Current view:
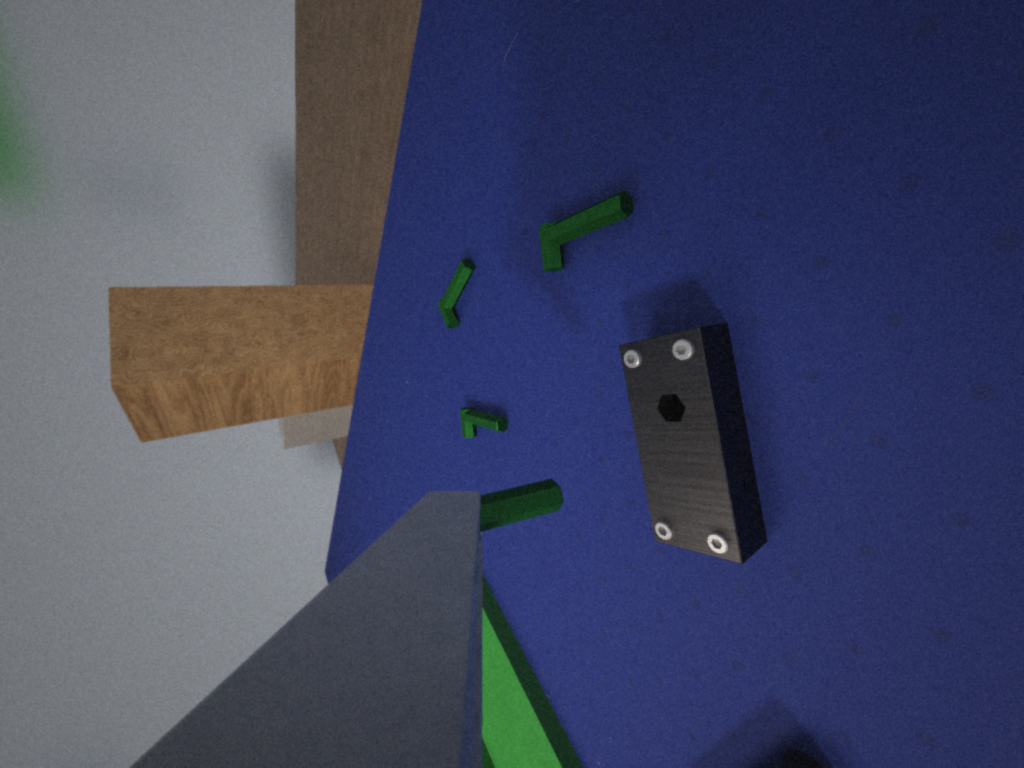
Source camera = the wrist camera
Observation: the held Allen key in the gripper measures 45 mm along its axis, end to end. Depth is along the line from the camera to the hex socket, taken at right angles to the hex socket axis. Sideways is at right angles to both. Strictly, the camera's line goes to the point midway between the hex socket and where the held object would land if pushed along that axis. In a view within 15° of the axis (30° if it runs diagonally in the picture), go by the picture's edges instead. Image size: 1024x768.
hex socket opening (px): [671, 408]
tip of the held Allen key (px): [556, 494]
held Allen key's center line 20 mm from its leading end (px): [495, 509]
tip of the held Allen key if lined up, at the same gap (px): [595, 433]
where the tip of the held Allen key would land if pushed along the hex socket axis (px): [628, 462]

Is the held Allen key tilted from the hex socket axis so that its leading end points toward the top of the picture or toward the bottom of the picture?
down

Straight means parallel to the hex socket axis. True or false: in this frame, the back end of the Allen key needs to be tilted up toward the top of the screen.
False

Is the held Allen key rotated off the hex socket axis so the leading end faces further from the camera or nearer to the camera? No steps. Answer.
nearer

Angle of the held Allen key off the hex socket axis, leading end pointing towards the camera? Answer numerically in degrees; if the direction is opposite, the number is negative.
12.3

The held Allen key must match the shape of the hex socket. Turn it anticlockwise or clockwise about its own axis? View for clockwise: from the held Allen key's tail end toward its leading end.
anticlockwise

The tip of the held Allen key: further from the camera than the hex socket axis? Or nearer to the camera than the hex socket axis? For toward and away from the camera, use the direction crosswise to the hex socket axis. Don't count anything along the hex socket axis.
further

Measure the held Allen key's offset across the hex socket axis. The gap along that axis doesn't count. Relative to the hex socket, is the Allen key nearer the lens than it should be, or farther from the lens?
Farther
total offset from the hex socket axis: 2.79 cm
